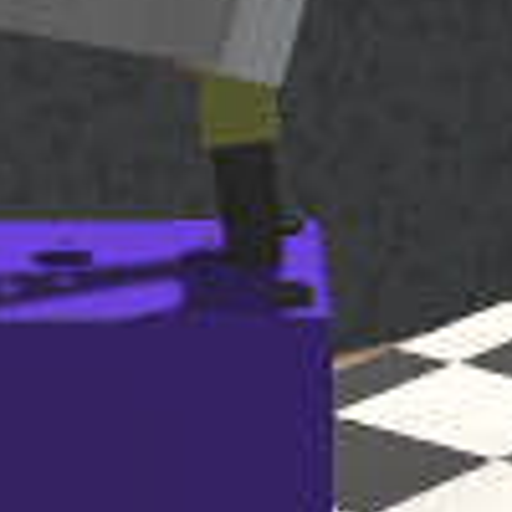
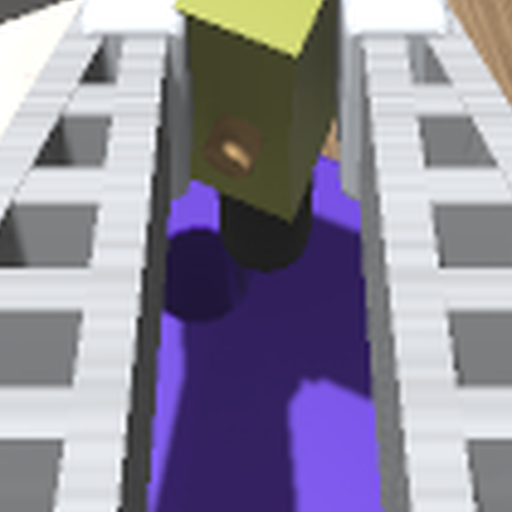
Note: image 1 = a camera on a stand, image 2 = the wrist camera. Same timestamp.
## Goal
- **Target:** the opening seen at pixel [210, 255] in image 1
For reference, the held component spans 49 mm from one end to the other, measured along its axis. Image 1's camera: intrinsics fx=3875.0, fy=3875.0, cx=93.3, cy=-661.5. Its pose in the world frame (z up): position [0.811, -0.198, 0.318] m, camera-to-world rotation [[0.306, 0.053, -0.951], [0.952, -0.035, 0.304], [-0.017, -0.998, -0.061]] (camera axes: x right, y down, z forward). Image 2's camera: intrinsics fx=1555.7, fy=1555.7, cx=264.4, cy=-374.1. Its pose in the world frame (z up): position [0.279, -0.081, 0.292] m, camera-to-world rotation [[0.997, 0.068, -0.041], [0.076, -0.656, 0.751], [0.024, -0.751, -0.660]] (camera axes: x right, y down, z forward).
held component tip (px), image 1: (255, 259)
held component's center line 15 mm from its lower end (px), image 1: (244, 161)
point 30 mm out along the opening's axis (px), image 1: (207, 58)
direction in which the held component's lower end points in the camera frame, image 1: [0.12, 0.99, 0.08]
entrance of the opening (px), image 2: (199, 273)
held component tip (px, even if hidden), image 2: (265, 227)
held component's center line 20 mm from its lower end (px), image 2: (265, 138)
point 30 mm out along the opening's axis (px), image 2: (197, 103)
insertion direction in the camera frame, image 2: [-0.02, 0.75, 0.66]
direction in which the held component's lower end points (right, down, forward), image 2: [0.00, 0.68, 0.73]
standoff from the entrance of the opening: 0.6 mm
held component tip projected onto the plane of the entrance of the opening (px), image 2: (265, 230)
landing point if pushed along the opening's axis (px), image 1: (255, 263)

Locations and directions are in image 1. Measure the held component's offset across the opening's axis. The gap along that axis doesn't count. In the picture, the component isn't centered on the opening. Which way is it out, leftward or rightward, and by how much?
Rightward, 6.7 mm

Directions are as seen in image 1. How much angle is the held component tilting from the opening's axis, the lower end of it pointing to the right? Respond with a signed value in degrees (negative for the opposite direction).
6

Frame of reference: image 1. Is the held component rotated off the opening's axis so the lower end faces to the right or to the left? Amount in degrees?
right, 6°

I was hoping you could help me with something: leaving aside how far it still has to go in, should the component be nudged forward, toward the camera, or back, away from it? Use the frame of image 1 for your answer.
back

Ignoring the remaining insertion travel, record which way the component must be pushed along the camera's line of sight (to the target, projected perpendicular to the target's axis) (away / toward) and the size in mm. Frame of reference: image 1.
Away, 4.1 mm
